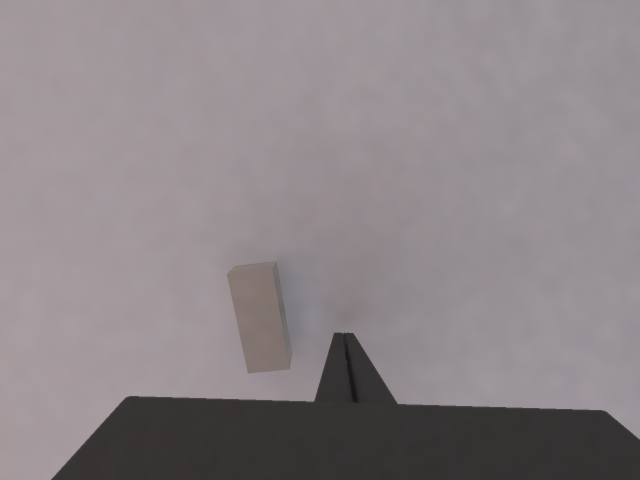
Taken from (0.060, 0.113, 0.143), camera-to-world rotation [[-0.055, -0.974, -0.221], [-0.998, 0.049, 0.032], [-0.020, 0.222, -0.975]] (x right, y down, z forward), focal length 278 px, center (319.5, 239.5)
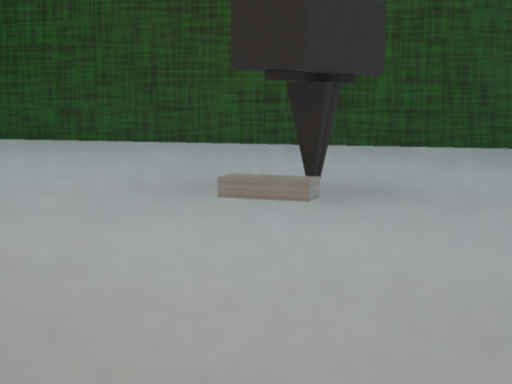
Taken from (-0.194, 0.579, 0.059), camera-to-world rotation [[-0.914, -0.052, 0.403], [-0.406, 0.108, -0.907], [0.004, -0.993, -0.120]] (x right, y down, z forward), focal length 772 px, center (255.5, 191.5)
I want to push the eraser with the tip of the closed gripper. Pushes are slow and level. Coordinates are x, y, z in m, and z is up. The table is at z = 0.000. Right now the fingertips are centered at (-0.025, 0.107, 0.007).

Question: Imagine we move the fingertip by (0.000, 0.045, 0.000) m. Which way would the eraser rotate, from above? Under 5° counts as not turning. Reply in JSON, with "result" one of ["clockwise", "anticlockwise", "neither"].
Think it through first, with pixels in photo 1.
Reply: The push goes from (343, 336) to (261, 339).
In photo 1, it goes mostly left.
The center of mass is at (262, 317).
The push's line passes below the center of mass.
Pushing left, below the center of mass, turns it clockwise.
Answer: {"result": "clockwise"}
